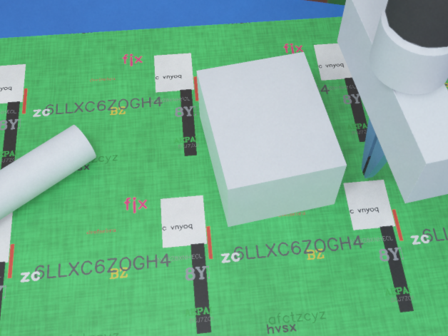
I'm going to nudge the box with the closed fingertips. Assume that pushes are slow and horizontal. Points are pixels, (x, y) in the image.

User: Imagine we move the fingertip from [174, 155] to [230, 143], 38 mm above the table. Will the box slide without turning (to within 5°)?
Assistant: Yes.
